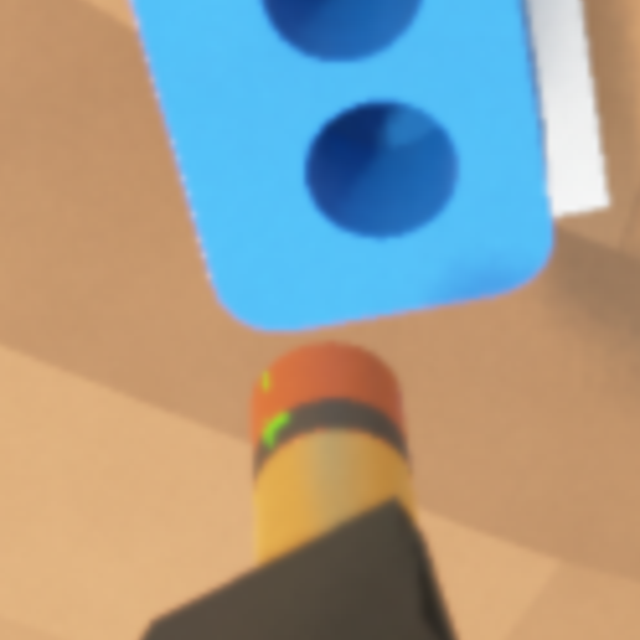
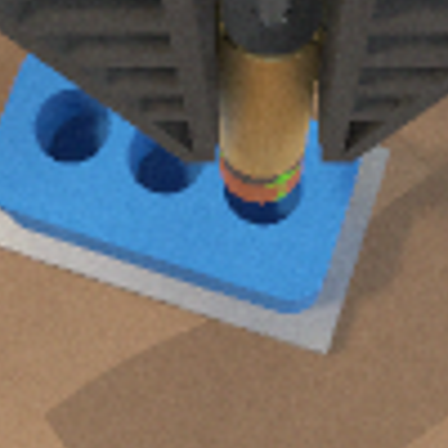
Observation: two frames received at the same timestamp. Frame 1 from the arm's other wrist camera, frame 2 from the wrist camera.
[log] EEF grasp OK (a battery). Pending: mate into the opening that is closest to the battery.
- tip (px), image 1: (325, 402)
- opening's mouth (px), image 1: (381, 171)
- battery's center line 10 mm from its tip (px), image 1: (333, 491)
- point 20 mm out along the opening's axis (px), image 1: (375, 318)
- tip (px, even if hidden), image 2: (260, 164)
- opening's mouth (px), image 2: (263, 186)
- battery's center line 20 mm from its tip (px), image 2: (264, 105)
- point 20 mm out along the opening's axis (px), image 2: (262, 152)
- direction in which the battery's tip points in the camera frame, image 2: [-0.03, 0.31, 0.95]
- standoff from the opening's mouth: 27.7 mm
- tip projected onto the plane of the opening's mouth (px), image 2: (261, 210)
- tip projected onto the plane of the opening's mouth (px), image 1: (339, 190)
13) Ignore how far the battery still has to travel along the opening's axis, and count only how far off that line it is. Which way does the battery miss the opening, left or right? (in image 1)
left
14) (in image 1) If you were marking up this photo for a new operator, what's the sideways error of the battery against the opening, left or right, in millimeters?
Left, 3.2 mm
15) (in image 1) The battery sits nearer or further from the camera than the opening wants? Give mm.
Further, 1.8 mm.
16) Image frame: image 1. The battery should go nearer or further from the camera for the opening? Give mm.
Nearer, 1.8 mm.
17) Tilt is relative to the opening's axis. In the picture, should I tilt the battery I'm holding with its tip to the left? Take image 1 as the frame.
No
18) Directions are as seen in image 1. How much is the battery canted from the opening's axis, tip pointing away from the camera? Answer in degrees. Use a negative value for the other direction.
+1
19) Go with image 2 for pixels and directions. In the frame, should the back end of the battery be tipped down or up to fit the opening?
down
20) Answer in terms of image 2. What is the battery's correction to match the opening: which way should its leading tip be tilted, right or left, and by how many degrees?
Right, 2 degrees
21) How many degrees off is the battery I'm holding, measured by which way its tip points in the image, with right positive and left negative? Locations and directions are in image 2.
-2°
